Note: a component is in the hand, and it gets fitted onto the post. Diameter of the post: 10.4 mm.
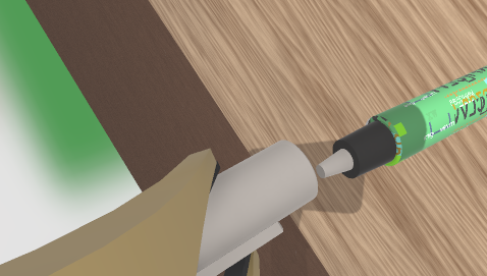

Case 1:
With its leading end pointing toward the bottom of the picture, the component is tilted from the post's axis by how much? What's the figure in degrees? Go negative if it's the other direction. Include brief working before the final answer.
Leading end at (297, 169)
20 mm back along its center line: (221, 214)
If it were straight, that would be at (218, 206)
The difference has a component of 8.3 px toward the bottom of the picture
At about 4.94 px/mm, that's 8.3 / 4.94 = 1.7 mm
Its back end leans asin(1.7 / 20) = 5° that way, so its leading end points toward the top of the picture
=> -5
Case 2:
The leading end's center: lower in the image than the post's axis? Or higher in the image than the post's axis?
higher
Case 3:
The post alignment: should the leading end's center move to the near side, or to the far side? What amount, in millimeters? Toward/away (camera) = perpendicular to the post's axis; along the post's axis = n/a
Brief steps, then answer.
Leading end at (297, 169), post at (320, 171)
Gap along the axis ≈ 2.9 mm
Pushed straight on, it lands at (307, 165)
Its miss has a component of 9.0 px to the far side
Scale that way ≈ 2.25 px/mm
Offset = 9.0 / 2.25 = 4.0 mm
=> near side, 4.0 mm
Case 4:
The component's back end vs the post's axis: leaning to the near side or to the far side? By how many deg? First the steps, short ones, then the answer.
If it were straight, the component would be seen about 62° from end-on
It's seen about 64° from end-on
Its back end leans 64 - 62 = 2° to the far side, so its leading end points to the near side
=> far side, 2°
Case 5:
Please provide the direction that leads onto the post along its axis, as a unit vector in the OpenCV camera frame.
[0.77, -0.43, 0.47]
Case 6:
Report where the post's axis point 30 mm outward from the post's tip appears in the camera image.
(197, 231)
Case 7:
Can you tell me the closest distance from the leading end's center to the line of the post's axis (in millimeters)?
4.8 mm
